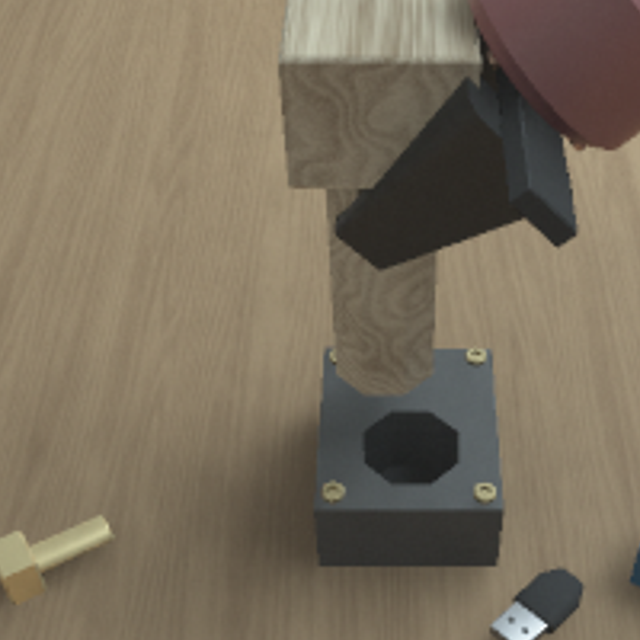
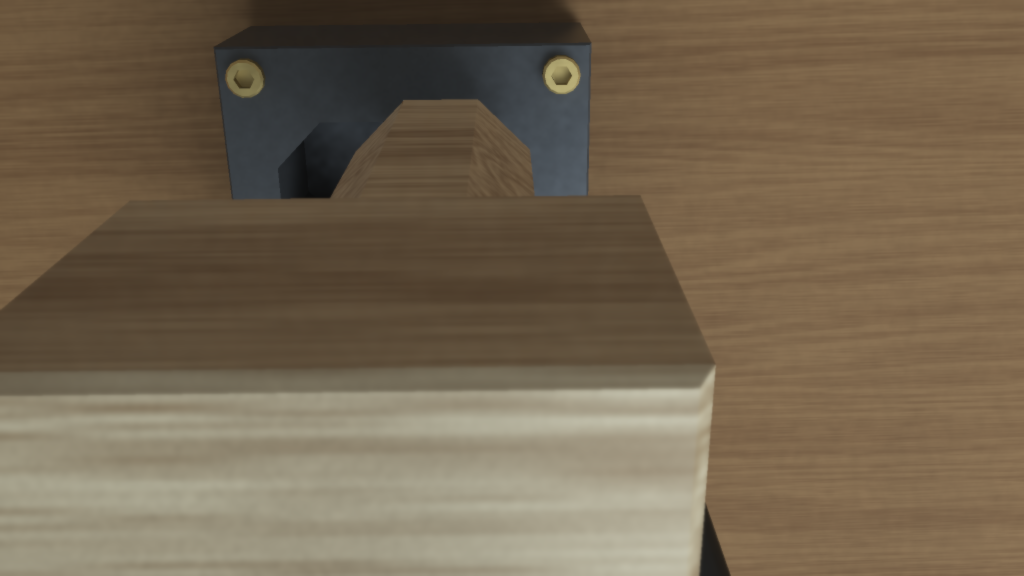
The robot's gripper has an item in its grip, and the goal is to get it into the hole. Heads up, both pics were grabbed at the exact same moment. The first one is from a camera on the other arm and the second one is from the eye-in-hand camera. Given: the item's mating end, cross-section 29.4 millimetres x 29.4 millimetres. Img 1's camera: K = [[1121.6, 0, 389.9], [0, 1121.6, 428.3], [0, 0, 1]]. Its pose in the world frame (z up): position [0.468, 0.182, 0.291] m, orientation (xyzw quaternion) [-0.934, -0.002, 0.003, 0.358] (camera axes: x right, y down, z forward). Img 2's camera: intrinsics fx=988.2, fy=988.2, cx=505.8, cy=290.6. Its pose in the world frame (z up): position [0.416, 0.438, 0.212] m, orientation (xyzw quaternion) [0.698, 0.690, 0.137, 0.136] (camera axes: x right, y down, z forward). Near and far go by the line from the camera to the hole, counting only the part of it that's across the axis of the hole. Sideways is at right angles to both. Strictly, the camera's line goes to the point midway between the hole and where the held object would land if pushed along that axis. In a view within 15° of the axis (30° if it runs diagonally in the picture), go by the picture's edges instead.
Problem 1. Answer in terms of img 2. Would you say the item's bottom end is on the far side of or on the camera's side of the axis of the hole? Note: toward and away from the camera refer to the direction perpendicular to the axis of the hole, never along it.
Camera's side
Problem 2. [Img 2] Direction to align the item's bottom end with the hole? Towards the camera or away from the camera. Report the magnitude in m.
0.0140 m away
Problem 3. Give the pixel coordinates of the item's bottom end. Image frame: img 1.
(384, 360)
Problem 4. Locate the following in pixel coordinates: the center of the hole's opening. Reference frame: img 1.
(411, 446)
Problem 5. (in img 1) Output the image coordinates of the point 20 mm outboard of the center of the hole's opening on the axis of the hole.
(411, 402)
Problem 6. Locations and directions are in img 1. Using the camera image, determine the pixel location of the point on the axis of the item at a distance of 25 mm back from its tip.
(384, 298)
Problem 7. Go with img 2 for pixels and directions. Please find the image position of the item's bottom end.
(444, 185)
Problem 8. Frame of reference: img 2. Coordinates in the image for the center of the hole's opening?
(358, 198)
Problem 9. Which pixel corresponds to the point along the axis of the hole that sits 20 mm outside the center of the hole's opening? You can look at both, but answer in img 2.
(342, 232)
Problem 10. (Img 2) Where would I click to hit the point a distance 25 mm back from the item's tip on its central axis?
(434, 233)
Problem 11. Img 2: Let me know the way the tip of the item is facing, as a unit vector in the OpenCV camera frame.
[0.00, -0.38, 0.93]
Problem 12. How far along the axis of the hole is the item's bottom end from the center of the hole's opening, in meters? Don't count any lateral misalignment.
0.0198 m
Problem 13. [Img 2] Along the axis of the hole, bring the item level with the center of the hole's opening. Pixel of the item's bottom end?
(449, 156)
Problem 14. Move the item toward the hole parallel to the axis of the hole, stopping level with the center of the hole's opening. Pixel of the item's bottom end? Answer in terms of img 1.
(385, 404)
